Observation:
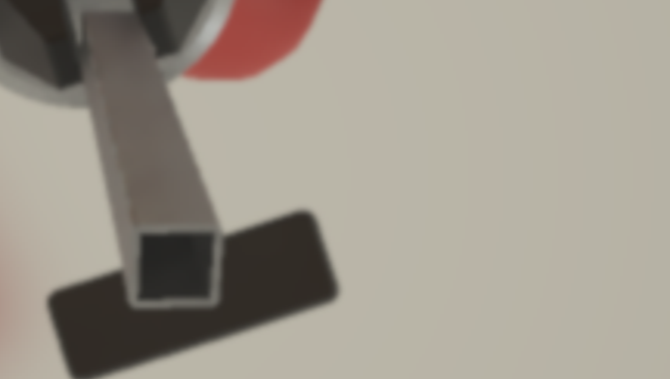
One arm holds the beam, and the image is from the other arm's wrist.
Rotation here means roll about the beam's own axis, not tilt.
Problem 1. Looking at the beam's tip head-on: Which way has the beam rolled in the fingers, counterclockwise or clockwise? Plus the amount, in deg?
19° clockwise
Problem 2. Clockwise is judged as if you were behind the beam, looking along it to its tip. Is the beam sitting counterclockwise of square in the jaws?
yes
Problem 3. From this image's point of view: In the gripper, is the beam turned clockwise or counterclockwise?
clockwise
